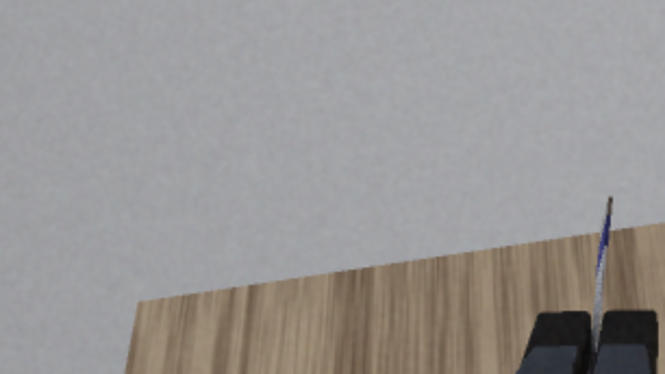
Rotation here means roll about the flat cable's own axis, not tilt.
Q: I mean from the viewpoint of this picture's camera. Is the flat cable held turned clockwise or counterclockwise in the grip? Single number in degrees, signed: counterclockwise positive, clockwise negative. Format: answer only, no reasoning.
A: -13

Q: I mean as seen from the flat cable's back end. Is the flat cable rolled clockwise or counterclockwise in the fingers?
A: Clockwise

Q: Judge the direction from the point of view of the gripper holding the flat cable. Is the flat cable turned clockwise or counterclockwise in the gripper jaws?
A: Clockwise

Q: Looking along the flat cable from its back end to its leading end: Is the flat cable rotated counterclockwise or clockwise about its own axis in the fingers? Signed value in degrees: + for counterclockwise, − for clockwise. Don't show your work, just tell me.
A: -13
